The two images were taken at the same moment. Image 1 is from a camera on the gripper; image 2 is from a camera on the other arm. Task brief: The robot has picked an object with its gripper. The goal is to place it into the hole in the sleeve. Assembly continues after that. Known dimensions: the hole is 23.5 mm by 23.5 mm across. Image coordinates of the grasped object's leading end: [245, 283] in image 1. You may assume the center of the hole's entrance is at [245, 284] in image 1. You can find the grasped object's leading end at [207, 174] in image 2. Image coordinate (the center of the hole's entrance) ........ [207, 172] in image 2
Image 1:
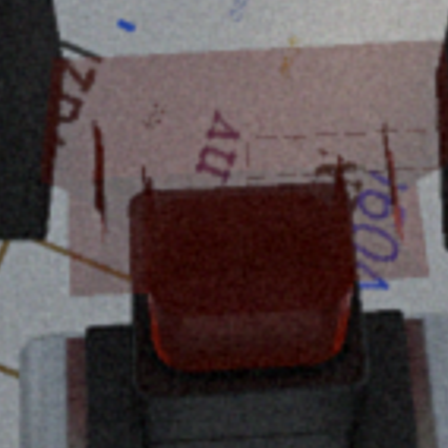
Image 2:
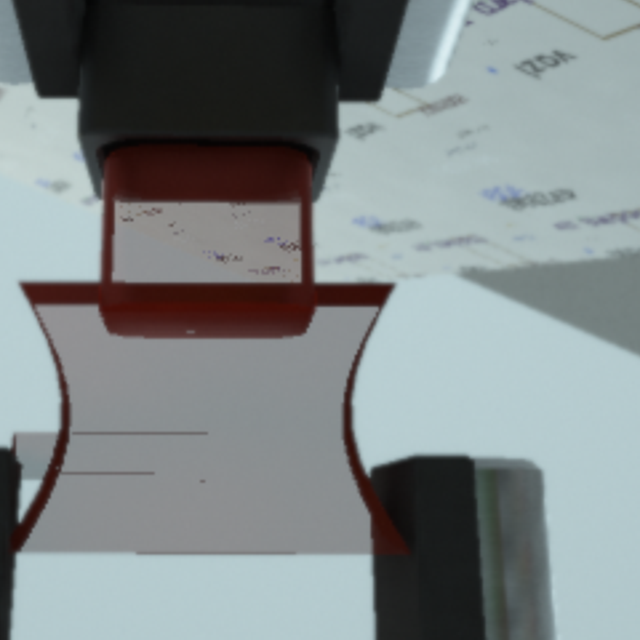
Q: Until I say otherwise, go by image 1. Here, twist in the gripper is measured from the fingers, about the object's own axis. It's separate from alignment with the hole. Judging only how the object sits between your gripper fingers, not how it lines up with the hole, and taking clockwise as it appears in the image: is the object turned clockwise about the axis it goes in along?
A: No

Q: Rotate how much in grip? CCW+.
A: -5°
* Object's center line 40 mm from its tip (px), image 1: [247, 110]
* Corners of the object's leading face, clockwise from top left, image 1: [153, 209], [326, 200], [342, 361], [159, 371]
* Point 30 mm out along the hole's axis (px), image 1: [249, 162]
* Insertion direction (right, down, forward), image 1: [-0.01, 0.48, 0.87]
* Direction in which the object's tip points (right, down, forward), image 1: [0.00, 0.48, 0.87]
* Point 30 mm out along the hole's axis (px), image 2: [204, 445]
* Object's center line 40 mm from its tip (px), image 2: [205, 549]
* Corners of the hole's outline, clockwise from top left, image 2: [97, 139], [318, 142], [301, 200], [112, 197]
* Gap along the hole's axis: 0.2 mm
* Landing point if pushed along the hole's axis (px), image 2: [207, 172]
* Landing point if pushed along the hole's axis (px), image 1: [245, 284]
